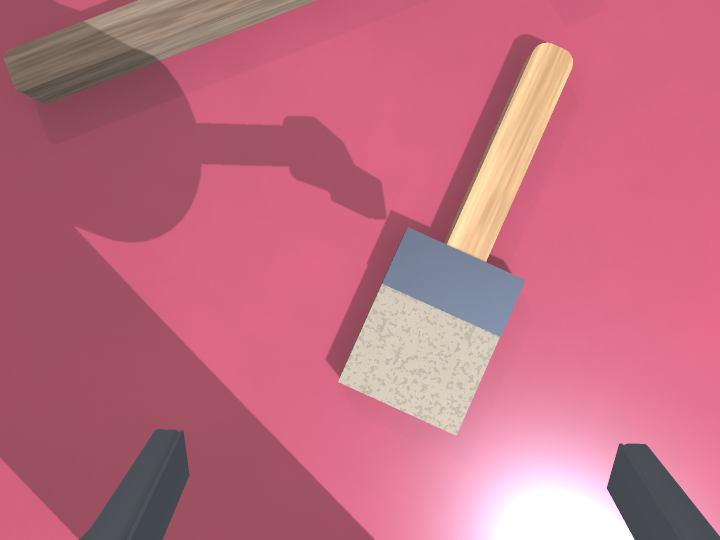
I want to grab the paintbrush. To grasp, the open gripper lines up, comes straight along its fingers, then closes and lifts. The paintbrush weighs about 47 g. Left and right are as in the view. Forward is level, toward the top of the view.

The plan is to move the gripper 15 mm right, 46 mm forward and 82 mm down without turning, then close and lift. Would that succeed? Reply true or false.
false

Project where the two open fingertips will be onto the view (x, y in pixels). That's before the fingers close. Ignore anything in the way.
(297, 266) and (547, 273)

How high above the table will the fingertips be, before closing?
29 mm

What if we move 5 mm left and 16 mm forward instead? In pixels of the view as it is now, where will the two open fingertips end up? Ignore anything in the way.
(165, 382) and (589, 395)

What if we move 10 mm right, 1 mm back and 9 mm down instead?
(241, 446) and (636, 458)

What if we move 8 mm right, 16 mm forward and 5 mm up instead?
(216, 385) and (657, 398)

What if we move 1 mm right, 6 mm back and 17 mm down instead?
(213, 456) and (585, 467)

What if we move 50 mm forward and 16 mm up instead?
(162, 228) and (646, 242)

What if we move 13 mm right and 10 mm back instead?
(245, 498) and (671, 511)
